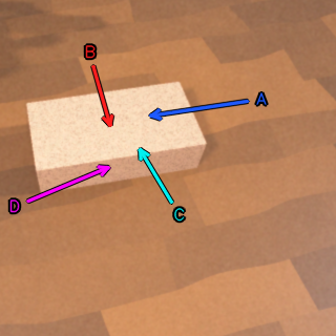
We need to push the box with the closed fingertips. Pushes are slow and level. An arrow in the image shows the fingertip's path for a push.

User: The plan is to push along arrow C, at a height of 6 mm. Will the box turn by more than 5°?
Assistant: Yes.
